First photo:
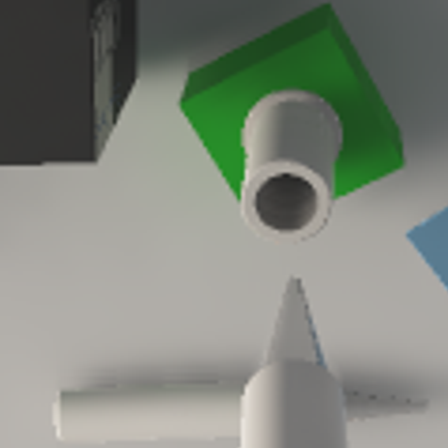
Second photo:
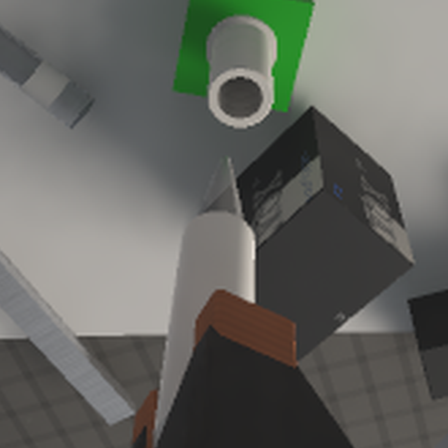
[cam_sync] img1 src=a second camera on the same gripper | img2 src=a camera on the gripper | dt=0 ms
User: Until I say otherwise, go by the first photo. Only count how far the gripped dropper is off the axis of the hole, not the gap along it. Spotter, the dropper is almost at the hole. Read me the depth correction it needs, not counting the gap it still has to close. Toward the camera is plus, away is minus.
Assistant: -1.7 mm

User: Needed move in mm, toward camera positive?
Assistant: -1.7 mm

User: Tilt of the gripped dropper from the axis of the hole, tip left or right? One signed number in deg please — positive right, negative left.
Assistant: -1
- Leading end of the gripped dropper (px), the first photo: (294, 283)
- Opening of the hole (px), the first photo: (286, 202)
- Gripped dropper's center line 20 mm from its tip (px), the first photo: (293, 340)
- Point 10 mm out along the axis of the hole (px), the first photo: (284, 222)
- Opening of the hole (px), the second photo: (240, 97)
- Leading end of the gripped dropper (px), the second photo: (225, 160)
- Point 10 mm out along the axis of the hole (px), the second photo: (239, 112)
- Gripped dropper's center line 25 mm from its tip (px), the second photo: (221, 210)
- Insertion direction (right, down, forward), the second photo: [-0.02, -0.69, 0.73]
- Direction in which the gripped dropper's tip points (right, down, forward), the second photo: [-0.01, -0.67, 0.74]
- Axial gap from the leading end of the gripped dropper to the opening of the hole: 3.98 cm
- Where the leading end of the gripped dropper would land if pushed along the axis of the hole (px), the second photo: (229, 96)
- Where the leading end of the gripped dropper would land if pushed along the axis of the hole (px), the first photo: (299, 196)
